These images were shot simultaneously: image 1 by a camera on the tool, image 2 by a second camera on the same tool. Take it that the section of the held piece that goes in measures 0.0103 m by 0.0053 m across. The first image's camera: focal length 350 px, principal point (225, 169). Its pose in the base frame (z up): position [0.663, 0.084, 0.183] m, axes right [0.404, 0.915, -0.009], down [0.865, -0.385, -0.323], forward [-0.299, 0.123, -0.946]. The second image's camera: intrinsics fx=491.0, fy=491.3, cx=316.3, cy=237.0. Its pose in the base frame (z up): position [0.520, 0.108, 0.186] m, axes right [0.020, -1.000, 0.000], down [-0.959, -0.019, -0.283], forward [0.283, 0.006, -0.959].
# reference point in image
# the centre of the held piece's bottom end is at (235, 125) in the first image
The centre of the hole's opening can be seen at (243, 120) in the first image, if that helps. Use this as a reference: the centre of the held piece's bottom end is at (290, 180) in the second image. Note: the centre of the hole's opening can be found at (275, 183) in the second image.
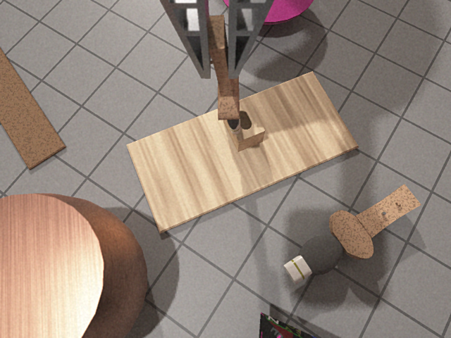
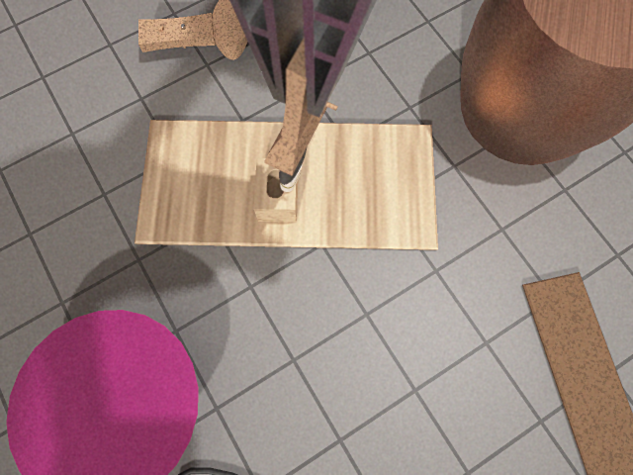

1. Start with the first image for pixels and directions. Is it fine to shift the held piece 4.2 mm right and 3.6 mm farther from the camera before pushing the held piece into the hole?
No. Swing the held piece's rear end 6 degrees right and 3 degrees farther from the camera, pivoting on its leading end. Turn it 23 degrees counterclockwise, as seen from its rear end. Then make that move, and slide it straight in.
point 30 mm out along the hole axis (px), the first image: (246, 89)
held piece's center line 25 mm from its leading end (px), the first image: (230, 103)
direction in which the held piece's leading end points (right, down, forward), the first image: [0.11, 0.28, 0.95]
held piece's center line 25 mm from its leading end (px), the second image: (294, 150)
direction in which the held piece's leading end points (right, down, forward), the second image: [-0.11, 0.28, 0.95]
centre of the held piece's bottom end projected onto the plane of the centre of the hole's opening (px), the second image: (290, 180)
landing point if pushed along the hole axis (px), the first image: (235, 125)
